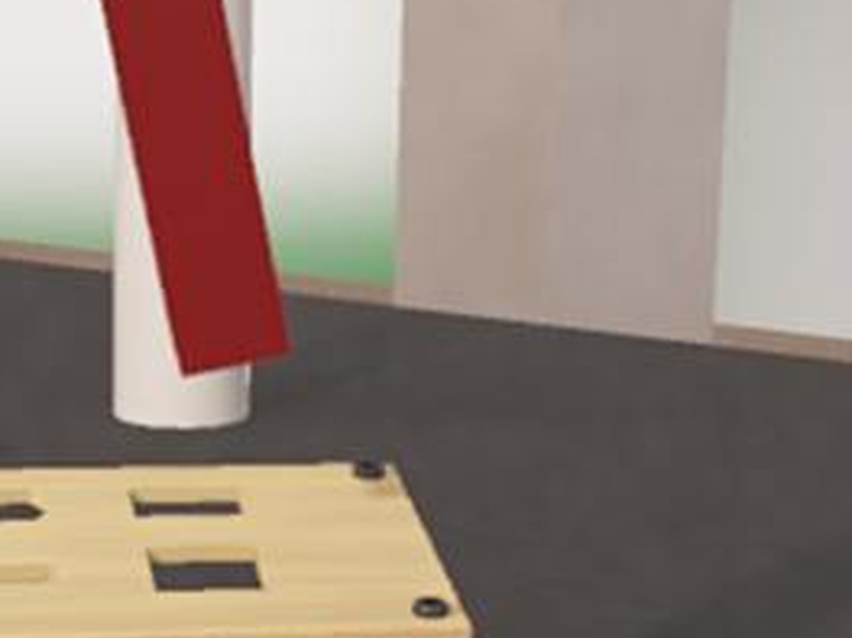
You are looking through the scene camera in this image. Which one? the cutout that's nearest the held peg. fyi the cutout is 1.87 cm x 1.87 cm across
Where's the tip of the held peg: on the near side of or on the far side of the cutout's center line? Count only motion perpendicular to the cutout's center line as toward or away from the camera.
Far side
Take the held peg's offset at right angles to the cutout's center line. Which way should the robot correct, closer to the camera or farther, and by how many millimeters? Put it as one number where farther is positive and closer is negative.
-4.8 mm
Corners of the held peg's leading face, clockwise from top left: (174, 343), (275, 322), (289, 356), (183, 378)
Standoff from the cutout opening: 36.2 mm
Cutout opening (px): (206, 568)
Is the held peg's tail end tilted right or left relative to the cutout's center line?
Left
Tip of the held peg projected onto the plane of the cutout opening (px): (224, 557)
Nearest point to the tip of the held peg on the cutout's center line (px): (212, 358)
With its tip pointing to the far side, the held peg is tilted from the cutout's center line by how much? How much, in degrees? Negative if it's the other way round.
1
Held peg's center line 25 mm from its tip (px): (200, 201)
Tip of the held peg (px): (230, 349)
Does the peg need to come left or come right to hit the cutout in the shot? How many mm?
Left, 2.9 mm
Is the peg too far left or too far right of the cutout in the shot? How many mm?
Right, 2.9 mm
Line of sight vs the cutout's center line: 67°
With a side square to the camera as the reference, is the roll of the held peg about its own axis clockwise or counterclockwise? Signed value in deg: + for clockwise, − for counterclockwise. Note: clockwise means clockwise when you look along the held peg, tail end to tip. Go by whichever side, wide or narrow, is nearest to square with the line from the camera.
-2
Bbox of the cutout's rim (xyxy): [144, 544, 270, 593]
